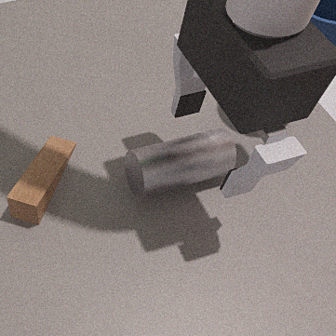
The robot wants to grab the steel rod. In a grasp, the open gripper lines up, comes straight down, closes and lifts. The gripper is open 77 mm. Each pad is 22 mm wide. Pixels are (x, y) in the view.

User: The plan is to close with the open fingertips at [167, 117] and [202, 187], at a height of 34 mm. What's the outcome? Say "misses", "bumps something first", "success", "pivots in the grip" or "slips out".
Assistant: slips out
